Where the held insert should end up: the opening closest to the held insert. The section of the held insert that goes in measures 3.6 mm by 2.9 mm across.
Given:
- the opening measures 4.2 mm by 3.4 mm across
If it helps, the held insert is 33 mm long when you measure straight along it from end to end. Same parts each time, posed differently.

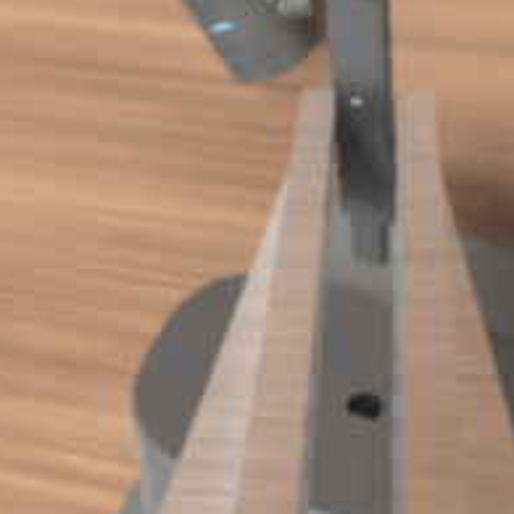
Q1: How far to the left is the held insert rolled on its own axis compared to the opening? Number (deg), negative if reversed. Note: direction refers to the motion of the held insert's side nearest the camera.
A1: 4
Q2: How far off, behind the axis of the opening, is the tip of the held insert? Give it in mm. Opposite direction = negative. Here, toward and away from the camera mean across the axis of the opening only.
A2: 0
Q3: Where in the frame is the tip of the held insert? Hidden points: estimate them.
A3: [371, 256]
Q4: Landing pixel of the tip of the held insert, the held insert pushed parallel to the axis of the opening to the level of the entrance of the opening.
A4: [363, 408]

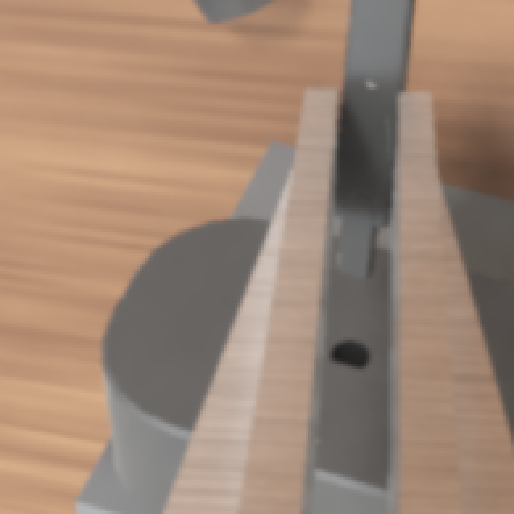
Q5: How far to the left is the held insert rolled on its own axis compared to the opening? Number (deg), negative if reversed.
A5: 0
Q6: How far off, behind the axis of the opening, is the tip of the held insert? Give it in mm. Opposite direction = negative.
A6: 0
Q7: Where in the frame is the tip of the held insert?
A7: [354, 270]
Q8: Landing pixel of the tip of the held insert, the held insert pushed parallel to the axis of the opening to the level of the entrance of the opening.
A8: [351, 356]

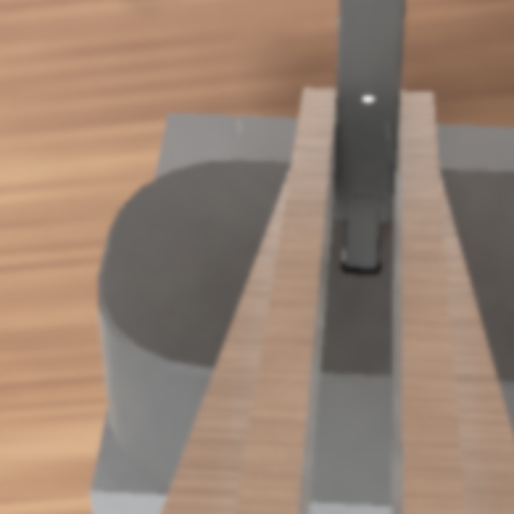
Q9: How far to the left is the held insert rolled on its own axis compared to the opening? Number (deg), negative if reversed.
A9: 0
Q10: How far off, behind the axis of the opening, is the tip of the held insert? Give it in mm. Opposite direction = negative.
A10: 0
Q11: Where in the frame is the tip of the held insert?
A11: [361, 260]
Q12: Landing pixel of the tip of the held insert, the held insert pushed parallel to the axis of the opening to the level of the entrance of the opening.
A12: [361, 265]

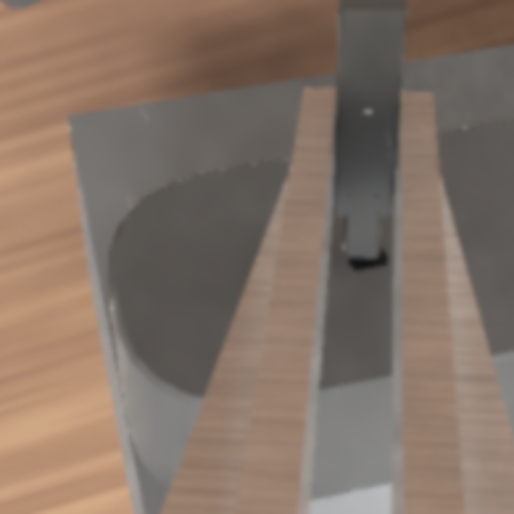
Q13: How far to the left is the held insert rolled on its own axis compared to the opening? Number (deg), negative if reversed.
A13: 15
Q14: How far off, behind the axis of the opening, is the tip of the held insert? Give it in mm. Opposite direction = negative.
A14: -1
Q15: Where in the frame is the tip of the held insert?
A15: [361, 249]
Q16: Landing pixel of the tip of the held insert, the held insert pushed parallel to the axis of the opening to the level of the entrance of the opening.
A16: [360, 263]

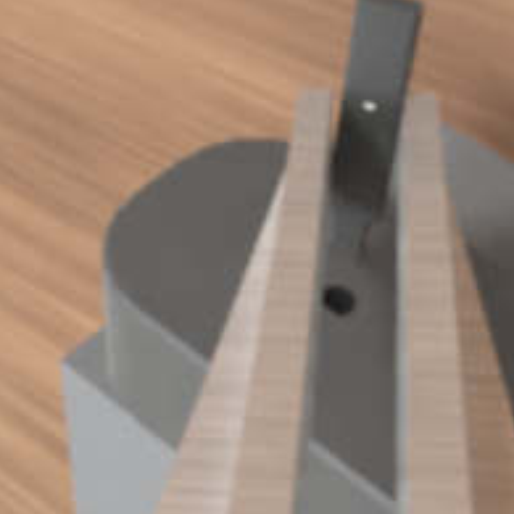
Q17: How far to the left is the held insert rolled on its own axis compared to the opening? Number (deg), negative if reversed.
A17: -22
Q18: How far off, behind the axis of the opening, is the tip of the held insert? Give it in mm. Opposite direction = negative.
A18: 2
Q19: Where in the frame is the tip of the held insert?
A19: [346, 251]
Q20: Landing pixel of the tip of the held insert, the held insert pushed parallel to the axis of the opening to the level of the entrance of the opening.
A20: [343, 285]

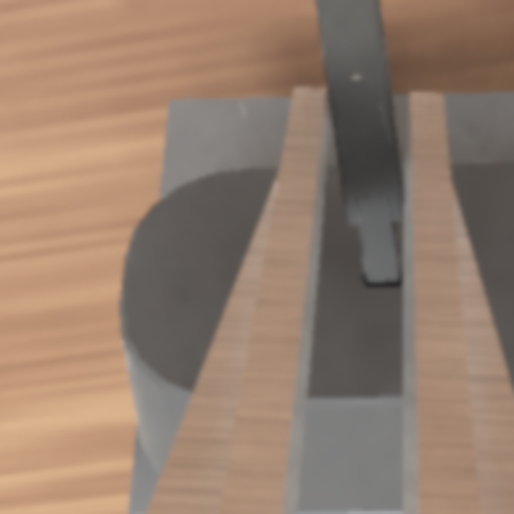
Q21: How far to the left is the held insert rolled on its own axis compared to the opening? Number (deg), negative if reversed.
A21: 3
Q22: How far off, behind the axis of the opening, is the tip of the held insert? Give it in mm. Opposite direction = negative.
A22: -2
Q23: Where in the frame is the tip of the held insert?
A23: [383, 276]
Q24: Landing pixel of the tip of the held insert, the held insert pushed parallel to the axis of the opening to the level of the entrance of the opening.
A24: [383, 293]

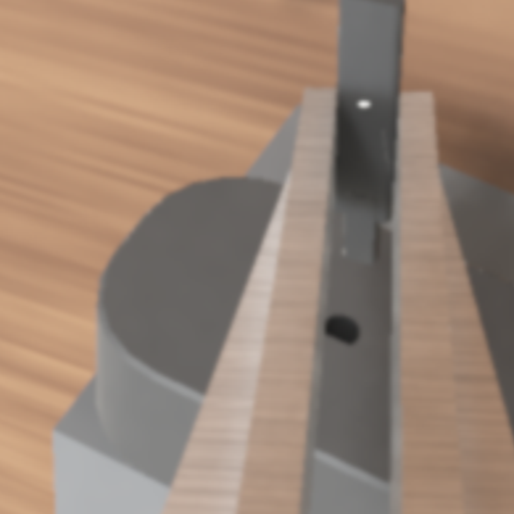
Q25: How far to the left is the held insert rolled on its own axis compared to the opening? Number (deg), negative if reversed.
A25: -7
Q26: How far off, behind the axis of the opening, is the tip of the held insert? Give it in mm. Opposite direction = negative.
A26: 1
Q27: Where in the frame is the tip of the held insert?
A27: [361, 254]
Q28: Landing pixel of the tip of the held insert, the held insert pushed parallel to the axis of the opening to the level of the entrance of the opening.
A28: [348, 325]

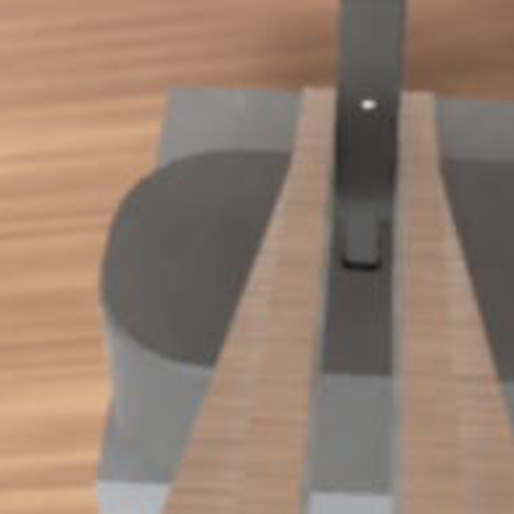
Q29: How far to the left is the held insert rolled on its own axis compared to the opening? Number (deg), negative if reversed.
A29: 0
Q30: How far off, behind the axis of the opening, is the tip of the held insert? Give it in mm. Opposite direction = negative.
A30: 0
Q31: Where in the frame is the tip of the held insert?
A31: [361, 254]
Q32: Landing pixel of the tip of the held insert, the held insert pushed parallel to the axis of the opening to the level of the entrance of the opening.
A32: [361, 261]
